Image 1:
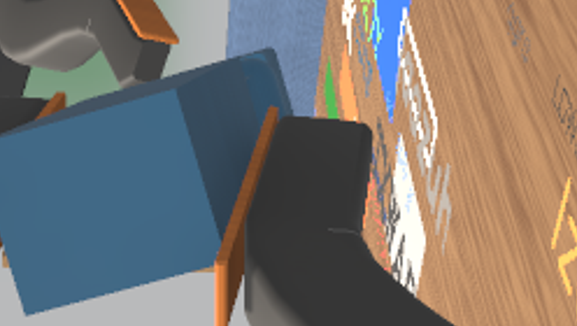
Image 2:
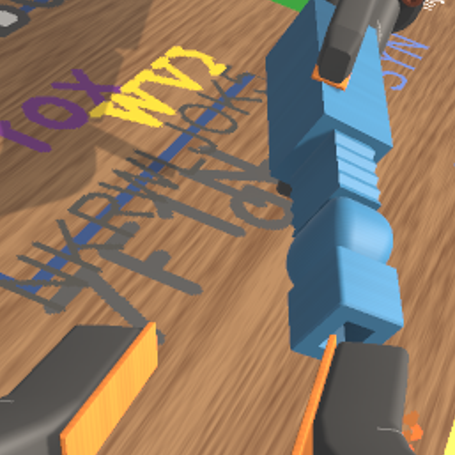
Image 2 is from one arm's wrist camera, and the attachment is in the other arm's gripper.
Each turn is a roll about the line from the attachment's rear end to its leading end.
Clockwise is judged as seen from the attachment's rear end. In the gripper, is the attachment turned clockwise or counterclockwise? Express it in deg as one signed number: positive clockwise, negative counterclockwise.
-19
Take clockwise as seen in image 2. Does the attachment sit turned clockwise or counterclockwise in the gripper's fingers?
Clockwise
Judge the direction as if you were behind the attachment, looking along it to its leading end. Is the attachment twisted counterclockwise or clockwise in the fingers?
Counterclockwise
